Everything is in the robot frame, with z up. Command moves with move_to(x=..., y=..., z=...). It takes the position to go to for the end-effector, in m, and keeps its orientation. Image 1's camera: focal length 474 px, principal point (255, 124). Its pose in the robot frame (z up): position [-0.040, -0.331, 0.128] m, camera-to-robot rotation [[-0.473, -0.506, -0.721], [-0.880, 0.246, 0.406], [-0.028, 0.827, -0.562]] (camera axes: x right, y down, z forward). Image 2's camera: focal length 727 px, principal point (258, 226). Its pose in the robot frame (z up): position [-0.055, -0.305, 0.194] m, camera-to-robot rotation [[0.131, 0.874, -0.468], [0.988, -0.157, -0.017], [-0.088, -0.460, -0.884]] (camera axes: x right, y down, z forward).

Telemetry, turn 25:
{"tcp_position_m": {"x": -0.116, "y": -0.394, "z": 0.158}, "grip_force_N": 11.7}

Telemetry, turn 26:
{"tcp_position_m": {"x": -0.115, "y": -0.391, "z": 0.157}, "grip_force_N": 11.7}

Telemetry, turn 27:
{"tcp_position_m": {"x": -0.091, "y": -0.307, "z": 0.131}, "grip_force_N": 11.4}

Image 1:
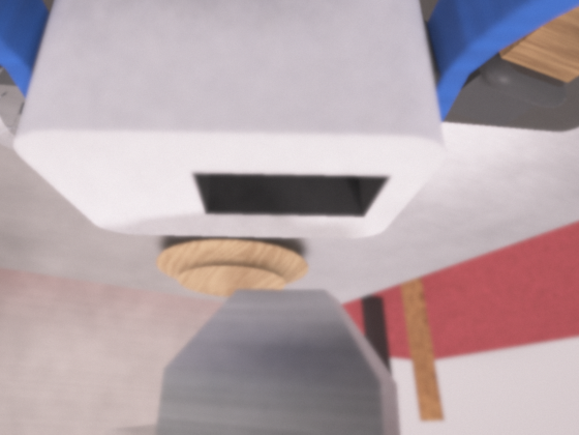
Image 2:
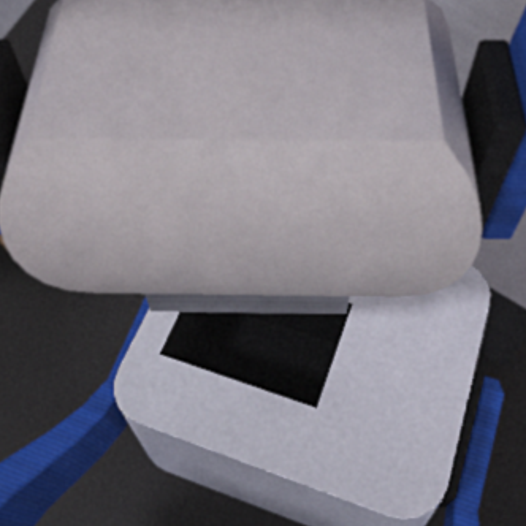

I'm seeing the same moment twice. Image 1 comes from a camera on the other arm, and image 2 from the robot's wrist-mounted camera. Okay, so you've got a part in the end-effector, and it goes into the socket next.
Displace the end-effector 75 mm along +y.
move_to(x=-0.091, y=-0.232, z=0.131)
